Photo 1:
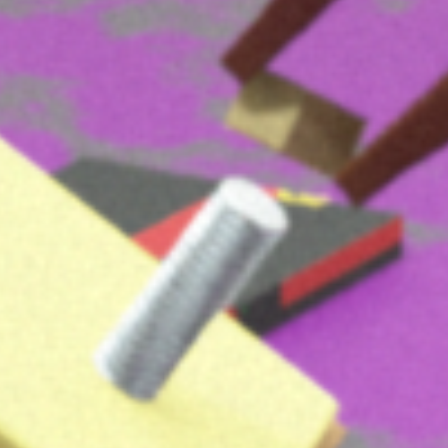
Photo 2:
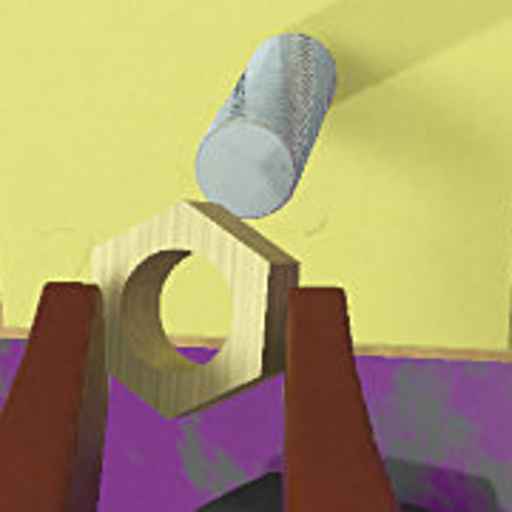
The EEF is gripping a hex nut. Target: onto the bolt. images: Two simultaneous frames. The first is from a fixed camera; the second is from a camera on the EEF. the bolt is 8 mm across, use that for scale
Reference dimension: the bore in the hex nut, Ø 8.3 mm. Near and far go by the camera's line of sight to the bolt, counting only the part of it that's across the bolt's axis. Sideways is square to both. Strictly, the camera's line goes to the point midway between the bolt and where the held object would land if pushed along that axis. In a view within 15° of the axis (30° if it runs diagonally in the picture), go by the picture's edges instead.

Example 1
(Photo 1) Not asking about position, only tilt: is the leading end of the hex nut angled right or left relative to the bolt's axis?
right
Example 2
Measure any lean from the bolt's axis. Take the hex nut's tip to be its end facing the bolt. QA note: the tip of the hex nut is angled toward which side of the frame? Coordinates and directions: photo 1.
Right
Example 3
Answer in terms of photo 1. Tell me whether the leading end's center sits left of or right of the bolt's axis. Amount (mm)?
left, 1 mm
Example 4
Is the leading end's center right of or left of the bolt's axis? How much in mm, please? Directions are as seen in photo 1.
left, 1 mm
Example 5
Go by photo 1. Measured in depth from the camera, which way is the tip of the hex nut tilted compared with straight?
Toward the camera
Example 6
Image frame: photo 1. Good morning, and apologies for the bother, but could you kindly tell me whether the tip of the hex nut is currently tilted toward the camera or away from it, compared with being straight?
Toward
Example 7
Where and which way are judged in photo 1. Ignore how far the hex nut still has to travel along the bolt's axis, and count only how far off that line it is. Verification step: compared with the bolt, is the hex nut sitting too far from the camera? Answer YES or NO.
NO
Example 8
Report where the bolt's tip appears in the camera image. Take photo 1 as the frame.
(256, 203)
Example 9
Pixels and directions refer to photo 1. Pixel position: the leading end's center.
(281, 153)
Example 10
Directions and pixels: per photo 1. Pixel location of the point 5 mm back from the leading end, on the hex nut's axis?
(303, 108)
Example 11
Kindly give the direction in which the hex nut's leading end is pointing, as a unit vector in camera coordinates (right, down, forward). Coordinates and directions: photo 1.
[-0.45, 0.89, -0.10]
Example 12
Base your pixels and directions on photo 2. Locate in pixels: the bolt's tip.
(245, 171)
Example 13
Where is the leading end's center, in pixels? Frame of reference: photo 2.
(213, 308)
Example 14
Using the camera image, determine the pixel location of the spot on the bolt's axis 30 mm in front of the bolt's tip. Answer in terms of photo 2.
(154, 350)
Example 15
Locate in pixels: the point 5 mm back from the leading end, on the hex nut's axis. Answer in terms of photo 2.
(185, 310)
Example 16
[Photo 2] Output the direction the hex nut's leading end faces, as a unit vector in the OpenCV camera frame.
[0.38, -0.12, 0.92]
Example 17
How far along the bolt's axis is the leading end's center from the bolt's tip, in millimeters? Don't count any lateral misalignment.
9 mm
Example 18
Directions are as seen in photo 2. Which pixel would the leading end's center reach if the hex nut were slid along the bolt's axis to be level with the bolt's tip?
(235, 260)
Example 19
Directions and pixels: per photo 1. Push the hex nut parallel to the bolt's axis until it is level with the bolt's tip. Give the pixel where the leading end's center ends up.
(232, 219)
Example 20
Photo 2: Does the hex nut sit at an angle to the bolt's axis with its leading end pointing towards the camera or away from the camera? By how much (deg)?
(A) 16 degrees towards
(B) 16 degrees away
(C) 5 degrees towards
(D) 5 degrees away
B
